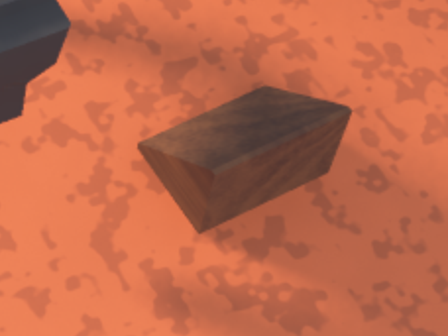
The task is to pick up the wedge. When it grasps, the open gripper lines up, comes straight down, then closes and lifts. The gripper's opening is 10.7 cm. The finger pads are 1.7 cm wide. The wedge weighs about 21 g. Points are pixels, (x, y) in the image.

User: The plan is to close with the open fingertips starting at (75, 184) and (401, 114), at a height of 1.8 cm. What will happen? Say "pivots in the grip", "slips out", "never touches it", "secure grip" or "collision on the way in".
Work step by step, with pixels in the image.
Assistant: Way in: clear.
The fingers overlap it by 1.6 cm from their tips.
Width at the pads: 5.1 cm
Once gripped, the pads press on it about 5° from head-on.
Weight: about 21 g
Center of mass: (247, 151), 0.7 cm horizontally from the middle of where it's gripped
The pads can hold that.
Answer: secure grip
